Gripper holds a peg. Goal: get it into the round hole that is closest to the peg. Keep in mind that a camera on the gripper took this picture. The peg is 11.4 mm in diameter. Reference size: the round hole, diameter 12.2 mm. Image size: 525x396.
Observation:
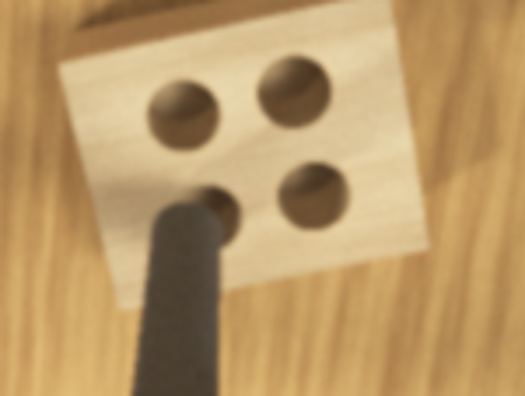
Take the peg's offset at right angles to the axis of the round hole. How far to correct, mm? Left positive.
-3.4 mm
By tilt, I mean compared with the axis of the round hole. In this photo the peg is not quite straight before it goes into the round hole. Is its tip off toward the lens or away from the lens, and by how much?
Toward the lens, 4°
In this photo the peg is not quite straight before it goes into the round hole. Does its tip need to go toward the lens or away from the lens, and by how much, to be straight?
Away from the lens, 4°
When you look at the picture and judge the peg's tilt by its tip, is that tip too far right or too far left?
The tip is too far right.
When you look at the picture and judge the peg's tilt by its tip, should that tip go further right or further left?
The tip should go further left.
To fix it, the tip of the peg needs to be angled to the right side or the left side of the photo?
It needs to be angled to the left side.
